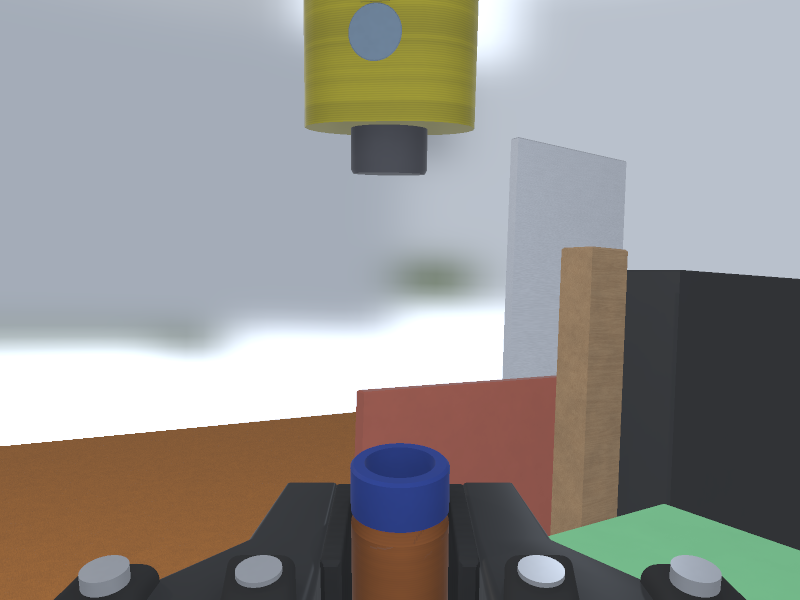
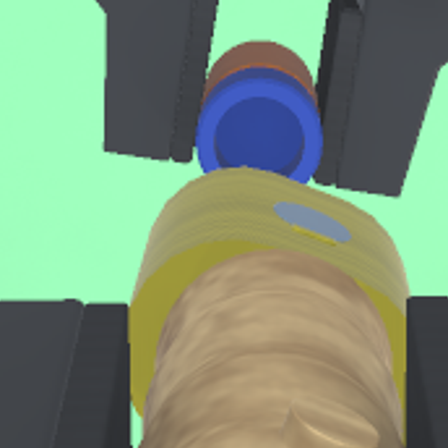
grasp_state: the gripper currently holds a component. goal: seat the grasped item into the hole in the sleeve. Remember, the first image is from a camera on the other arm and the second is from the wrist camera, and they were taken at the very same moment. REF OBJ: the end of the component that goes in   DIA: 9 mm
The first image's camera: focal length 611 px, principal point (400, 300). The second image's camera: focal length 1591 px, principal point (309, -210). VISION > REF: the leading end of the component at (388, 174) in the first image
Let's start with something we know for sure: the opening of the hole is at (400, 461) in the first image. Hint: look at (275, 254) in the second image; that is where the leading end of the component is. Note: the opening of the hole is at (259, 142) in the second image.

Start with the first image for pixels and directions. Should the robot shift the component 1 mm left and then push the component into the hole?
Not yet. That move goes the wrong way. Move the component 1 mm right. Then slide it straight in.
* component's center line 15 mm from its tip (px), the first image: (390, 40)
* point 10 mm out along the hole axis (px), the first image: (400, 387)
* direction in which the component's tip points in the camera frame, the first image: [-0.01, 0.99, 0.16]
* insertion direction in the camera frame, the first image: [0.00, 0.99, 0.17]
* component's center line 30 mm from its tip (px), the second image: (272, 414)
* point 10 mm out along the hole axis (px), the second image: (259, 167)
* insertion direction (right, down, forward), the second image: [-0.03, -0.02, 1.00]
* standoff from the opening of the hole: 36 mm
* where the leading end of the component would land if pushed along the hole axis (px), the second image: (272, 142)
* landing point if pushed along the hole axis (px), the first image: (389, 462)
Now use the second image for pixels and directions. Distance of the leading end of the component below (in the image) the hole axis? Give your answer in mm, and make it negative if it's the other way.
0
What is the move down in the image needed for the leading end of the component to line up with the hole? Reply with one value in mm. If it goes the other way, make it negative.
0
